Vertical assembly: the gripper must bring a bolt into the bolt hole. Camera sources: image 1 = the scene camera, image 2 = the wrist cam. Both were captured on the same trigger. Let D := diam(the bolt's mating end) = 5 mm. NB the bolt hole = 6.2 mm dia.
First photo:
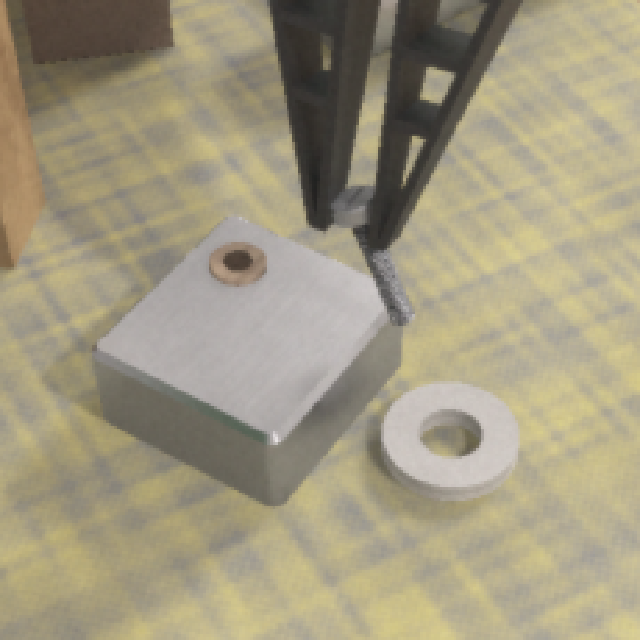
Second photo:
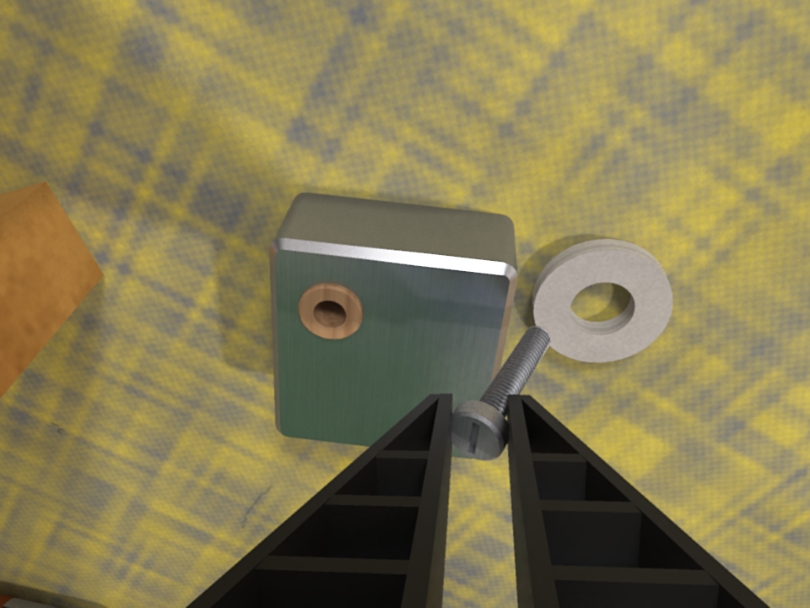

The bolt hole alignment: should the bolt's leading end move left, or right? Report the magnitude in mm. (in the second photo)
Left, 38.5 mm

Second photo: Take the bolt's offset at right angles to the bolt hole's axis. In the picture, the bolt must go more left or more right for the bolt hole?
More left

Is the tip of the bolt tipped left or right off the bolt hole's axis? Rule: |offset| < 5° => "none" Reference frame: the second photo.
Right

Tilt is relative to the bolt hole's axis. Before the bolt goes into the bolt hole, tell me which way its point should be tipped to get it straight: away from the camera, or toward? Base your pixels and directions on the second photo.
Away

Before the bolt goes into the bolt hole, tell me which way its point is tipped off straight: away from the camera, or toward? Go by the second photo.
Toward
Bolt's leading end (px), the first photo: (403, 318)
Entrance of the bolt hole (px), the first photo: (237, 260)
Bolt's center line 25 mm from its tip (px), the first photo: (359, 214)
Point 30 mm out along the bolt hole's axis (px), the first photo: (229, 143)
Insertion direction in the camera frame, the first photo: [-0.03, 0.60, 0.80]
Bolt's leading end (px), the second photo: (538, 336)
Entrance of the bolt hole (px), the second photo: (329, 314)
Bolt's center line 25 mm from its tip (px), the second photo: (483, 423)
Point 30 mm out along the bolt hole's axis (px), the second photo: (294, 426)
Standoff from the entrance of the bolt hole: 2.6 mm
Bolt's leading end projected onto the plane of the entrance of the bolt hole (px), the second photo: (537, 328)
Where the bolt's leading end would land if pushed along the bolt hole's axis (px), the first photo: (403, 328)
